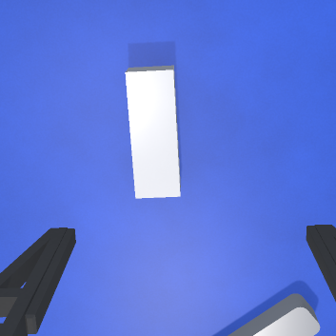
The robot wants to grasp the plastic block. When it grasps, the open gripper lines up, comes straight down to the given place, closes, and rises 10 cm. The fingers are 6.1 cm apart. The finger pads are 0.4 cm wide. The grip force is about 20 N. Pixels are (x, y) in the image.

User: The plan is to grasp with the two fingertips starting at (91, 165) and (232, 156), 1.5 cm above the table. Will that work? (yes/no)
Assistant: no
